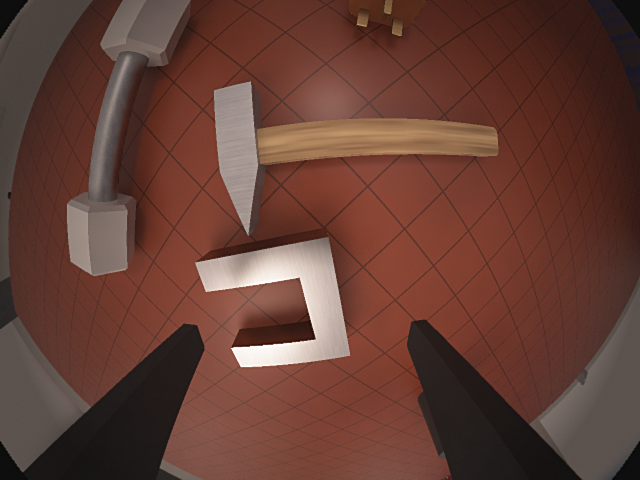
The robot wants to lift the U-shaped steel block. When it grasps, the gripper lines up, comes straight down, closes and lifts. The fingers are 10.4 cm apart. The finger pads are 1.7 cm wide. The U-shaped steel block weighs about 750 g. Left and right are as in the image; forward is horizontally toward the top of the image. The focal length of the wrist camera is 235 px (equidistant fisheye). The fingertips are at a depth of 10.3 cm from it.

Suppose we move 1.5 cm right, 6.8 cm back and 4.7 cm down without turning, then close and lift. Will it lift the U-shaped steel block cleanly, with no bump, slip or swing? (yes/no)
no

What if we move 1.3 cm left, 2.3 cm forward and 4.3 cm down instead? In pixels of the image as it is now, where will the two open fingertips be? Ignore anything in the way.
(203, 264) and (370, 259)

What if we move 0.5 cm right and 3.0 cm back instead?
(222, 376) and (406, 372)
